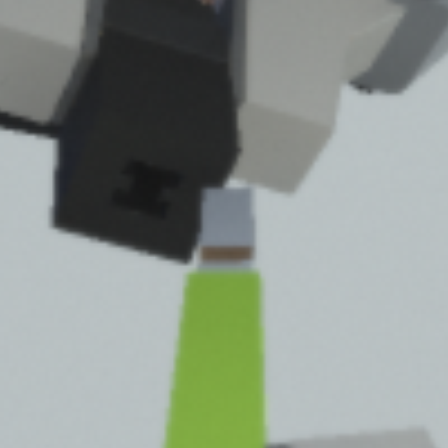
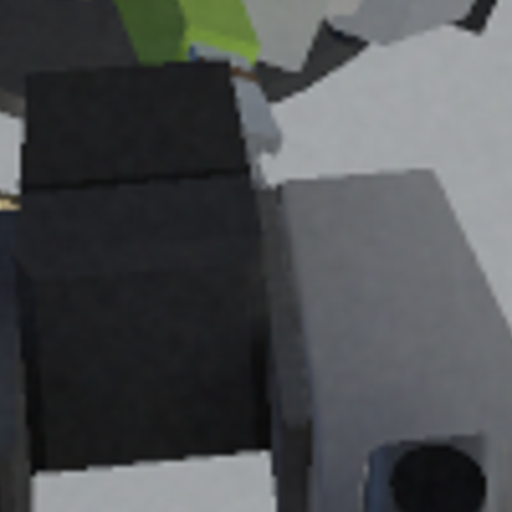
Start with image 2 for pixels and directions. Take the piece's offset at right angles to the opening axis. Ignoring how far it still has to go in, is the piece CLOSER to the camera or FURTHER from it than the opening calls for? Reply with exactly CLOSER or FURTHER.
FURTHER
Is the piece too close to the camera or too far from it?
Too far
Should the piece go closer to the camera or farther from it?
Closer
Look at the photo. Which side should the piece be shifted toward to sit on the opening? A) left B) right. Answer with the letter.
A
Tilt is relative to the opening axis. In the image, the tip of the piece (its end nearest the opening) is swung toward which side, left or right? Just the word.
right
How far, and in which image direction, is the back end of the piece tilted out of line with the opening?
5° to the left
